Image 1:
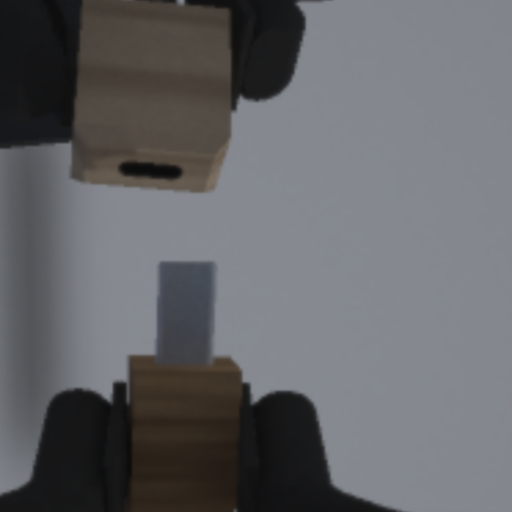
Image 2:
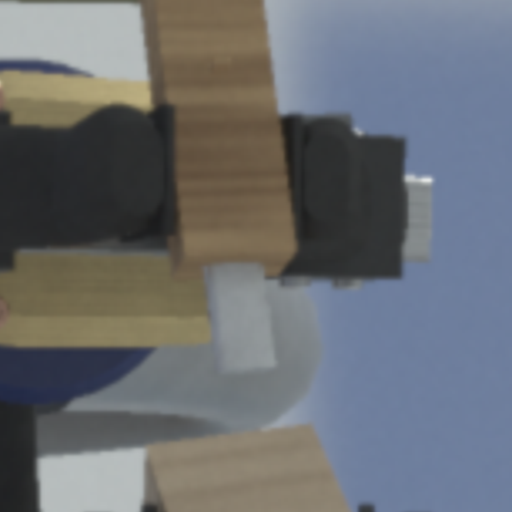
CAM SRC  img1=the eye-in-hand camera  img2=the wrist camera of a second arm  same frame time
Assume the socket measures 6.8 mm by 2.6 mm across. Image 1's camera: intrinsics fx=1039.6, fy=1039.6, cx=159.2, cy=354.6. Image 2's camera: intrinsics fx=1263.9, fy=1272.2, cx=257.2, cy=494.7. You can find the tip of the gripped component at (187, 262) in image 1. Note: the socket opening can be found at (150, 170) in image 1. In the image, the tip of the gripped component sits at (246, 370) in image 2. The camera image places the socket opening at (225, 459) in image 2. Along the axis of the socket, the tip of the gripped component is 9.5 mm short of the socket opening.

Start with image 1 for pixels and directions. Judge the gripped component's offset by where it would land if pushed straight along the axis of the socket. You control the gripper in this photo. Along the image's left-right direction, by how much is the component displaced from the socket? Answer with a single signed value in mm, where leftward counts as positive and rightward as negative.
-4 mm
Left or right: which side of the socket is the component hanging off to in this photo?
right
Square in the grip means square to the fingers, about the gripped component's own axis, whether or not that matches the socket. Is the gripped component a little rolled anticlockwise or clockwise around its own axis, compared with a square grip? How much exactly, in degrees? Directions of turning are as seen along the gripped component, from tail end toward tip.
Clockwise, 7 degrees
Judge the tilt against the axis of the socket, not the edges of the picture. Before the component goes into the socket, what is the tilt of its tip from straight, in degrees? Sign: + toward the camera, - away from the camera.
+35°
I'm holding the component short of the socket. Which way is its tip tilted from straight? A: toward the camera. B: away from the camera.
A
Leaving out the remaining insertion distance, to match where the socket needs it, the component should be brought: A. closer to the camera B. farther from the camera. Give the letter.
A
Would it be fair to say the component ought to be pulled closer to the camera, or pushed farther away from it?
pulled
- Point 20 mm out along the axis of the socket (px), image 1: (146, 336)
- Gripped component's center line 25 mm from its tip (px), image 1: (179, 482)
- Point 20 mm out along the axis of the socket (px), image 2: (177, 331)
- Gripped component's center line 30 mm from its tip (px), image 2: (212, 95)
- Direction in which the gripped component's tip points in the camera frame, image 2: [0.12, 0.99, -0.12]
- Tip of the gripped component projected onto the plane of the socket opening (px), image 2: (272, 434)
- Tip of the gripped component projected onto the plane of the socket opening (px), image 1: (188, 187)
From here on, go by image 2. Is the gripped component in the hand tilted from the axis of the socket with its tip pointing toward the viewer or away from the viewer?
Away
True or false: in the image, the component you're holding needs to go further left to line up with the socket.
True
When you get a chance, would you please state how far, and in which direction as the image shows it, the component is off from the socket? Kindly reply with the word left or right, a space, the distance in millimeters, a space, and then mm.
right 5 mm
